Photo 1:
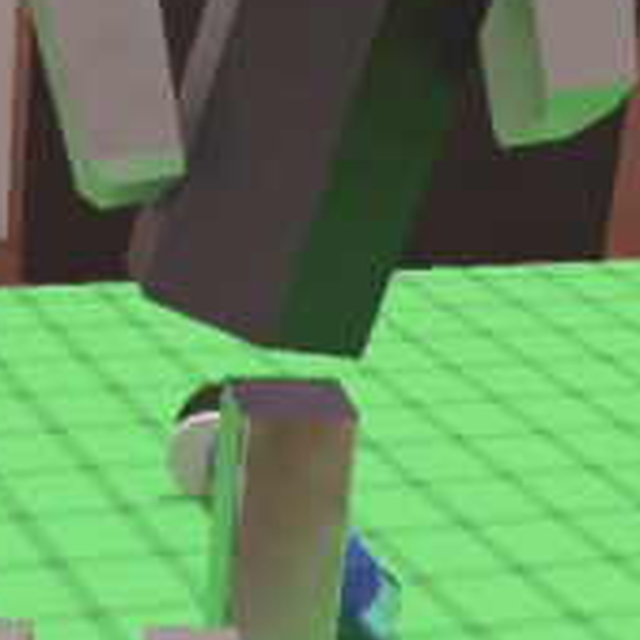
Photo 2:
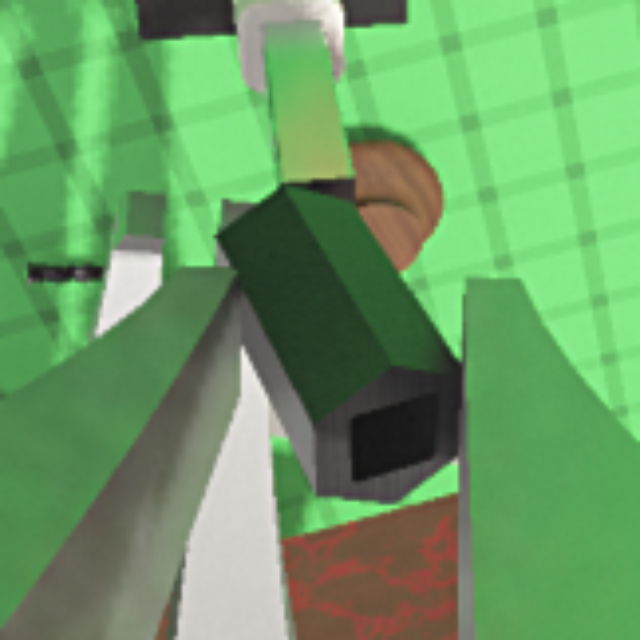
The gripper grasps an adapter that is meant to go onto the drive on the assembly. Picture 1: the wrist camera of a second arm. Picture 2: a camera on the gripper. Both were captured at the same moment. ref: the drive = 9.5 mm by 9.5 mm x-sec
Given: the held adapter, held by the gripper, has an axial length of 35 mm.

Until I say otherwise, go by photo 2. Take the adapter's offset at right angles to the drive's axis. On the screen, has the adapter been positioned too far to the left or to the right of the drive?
It has been positioned too far to the left.

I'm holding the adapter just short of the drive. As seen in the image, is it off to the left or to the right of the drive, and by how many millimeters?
To the left, 4.8 mm

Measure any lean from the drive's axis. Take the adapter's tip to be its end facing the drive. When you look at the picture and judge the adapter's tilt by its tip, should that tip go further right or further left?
The tip should go further right.

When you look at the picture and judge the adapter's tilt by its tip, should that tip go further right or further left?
The tip should go further right.
